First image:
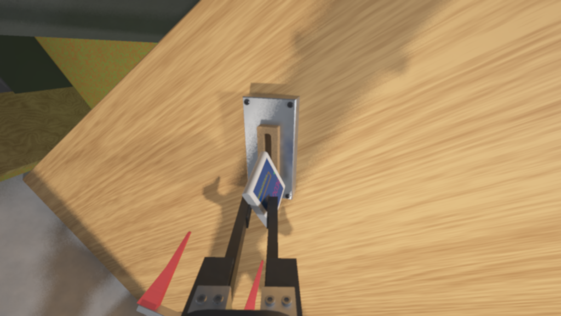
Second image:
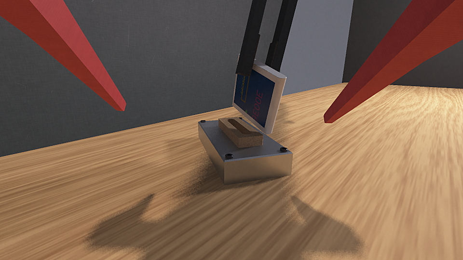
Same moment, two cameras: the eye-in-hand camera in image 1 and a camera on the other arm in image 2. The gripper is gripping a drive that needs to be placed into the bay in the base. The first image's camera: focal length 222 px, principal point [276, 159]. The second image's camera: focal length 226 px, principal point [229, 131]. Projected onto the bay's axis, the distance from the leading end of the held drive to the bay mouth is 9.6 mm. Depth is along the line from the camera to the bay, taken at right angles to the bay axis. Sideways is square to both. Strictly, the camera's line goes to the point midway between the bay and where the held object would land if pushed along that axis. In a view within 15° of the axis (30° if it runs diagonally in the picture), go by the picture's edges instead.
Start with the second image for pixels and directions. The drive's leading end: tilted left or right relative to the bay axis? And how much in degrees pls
left, 7°

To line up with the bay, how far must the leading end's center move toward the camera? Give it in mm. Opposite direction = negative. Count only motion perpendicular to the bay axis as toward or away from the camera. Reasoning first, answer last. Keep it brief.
The second image: leading end at [250, 117], bay at [238, 125]
The first image: leading end at [273, 170], bay at [267, 158]
Let g be the gap along the axis, d the offset away from the second image's camera, and s the offset to the right in the second image
s ≈ 12.1 mm
In the second image it looks 7.7 mm out along the axis: 0.96 g + 0.27 d - 0.01 s = 7.7
In the first image it looks 6.8 mm out along the axis: 0.52 g - 0.83 d - 0.19 s = 6.8
Solving: g = 9.5 mm, d = -5.0 mm
=> -5.0

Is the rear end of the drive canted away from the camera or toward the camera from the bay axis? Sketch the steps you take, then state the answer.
If it were straight, the drive would be seen about 76° from end-on
It's seen about 58° from end-on
Its rear end leans 76 - 58 = 18° toward the camera, so its leading end points away from the camera
=> toward

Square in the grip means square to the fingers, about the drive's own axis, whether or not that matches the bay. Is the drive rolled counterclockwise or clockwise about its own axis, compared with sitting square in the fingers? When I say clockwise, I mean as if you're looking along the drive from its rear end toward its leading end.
counterclockwise

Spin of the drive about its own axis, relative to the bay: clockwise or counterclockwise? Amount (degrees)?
counterclockwise, 17°
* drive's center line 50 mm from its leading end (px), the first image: [259, 210]
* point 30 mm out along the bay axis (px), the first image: [258, 170]
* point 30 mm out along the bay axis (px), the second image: [238, 95]
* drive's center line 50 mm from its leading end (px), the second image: [260, 67]
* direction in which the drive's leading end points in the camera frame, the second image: [-0.10, 0.80, 0.59]
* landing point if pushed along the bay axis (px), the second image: [250, 127]
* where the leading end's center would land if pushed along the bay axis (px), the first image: [275, 166]

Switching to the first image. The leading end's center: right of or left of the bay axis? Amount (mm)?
right, 12.8 mm

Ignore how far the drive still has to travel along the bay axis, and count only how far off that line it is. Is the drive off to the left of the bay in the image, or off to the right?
It's off to the right.
